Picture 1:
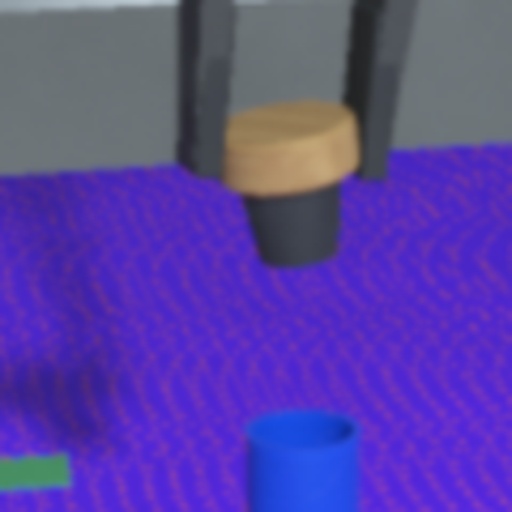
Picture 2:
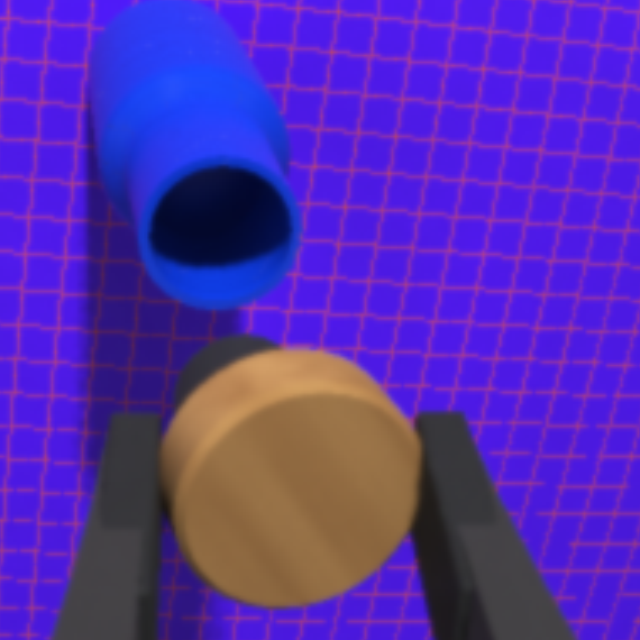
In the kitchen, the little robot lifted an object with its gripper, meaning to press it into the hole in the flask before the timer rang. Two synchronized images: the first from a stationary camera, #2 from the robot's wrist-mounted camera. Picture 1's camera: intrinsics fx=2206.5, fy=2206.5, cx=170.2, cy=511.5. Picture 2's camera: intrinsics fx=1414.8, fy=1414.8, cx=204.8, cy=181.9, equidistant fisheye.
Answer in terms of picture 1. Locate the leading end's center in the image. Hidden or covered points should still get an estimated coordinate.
(299, 253)

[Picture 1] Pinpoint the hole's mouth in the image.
(302, 429)

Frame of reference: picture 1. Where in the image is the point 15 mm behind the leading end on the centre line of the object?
(290, 187)

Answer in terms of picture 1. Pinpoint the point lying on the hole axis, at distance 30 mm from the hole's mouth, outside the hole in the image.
(301, 296)

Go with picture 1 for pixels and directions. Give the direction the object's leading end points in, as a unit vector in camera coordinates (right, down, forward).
[0.15, 0.88, 0.45]

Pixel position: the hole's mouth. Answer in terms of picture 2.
(220, 234)

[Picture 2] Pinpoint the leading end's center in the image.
(237, 394)

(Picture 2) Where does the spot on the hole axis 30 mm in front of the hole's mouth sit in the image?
(248, 315)

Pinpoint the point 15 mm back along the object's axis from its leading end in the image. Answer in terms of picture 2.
(270, 447)

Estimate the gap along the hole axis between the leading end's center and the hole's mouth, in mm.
36.7

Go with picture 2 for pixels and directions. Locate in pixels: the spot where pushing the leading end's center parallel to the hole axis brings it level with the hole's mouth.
(205, 284)

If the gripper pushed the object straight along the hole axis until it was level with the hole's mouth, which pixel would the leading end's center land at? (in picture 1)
(300, 415)

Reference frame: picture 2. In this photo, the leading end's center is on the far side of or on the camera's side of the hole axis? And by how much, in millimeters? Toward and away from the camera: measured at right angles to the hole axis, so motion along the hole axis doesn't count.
7.3 mm to the far side

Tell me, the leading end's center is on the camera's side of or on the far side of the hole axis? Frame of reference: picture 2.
Far side

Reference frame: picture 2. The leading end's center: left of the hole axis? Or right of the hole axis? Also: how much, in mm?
4.5 mm left

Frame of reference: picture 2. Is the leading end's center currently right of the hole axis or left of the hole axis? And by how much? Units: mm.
4.5 mm left

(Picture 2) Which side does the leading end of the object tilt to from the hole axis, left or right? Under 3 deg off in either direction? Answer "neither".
Left

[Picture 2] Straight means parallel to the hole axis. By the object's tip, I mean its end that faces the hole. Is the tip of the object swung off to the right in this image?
No.

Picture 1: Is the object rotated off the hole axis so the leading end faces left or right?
Right
